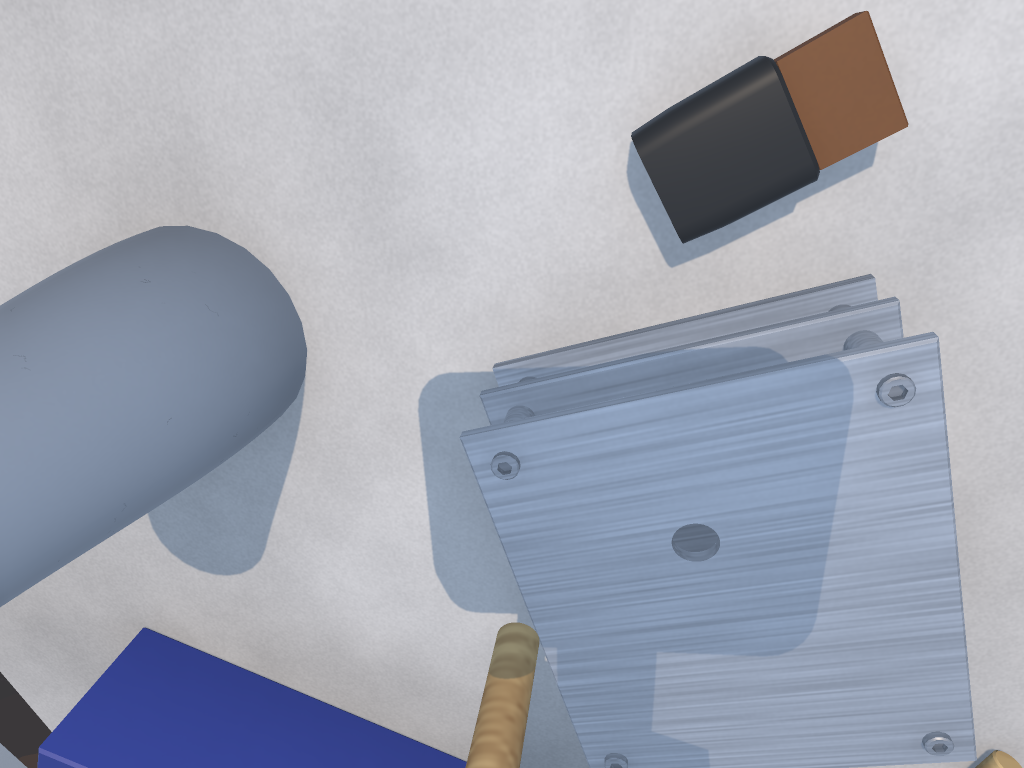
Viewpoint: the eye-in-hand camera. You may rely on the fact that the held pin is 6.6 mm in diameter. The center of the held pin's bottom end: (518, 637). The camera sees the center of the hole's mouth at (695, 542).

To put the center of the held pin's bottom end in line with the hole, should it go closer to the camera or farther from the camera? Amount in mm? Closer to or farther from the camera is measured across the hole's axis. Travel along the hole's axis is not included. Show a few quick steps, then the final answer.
Leading end at (518, 637), hole at (695, 542)
Gap along the axis ≈ 6.7 mm
Pushed straight in, it lands at (525, 605)
Its miss has a component of 80.5 px farther from the camera
Scale that way ≈ 5.11 px/mm
Offset = 80.5 / 5.11 = 15.8 mm
Answer: Closer, 15.8 mm

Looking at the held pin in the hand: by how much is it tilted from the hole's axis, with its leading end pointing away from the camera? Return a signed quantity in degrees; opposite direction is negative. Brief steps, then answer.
If it were straight, the held pin would be seen about 46° from end-on
It's seen about 45° from end-on
Its back end leans 46 - 45 = 1° closer to the camera, so its leading end points farther from the camera
Answer: 1

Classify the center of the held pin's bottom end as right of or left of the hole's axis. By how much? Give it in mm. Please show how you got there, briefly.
Leading end at (518, 637), hole at (695, 542)
Gap along the axis ≈ 6.7 mm
Pushed straight in, it lands at (525, 605)
Its miss has a component of 165.9 px left
Scale that way ≈ 6.6 px/mm
Offset = 165.9 / 6.6 = 25.1 mm
Answer: Left, 25.1 mm
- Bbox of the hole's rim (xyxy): [671, 523, 720, 561]
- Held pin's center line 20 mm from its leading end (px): (495, 753)
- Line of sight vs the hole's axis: 38 degrees
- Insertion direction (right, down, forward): [0.17, -0.42, 0.89]
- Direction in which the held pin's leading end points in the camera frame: [0.15, -0.40, 0.90]
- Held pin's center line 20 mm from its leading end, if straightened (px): (493, 756)
